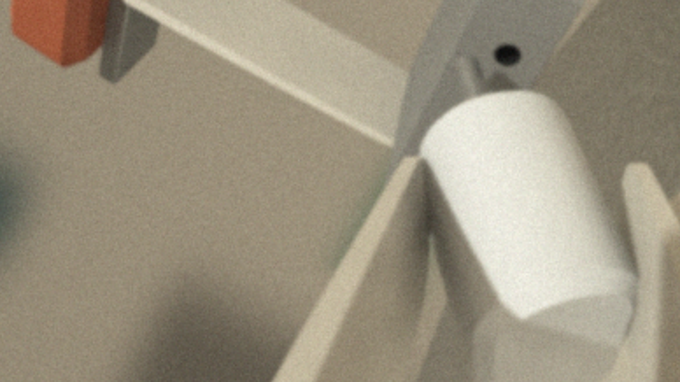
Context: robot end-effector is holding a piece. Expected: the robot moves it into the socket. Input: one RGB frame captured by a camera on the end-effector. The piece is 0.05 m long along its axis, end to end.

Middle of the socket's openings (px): [485, 93]
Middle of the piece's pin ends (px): [466, 102]
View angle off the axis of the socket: 40°
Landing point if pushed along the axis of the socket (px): [467, 88]
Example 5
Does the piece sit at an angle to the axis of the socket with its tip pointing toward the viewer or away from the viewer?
Toward
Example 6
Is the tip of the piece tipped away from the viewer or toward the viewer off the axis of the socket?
Toward
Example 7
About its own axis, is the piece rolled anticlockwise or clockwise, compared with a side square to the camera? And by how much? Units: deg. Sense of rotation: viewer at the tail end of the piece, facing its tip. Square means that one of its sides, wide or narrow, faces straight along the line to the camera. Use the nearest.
Clockwise, 12°
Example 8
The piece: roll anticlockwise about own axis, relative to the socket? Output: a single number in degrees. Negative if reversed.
24
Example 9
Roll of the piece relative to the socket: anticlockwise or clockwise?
Anticlockwise
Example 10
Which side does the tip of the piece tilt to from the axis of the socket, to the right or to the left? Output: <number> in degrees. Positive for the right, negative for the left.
-19
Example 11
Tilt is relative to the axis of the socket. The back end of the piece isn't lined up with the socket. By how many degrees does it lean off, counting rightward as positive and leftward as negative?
+19°
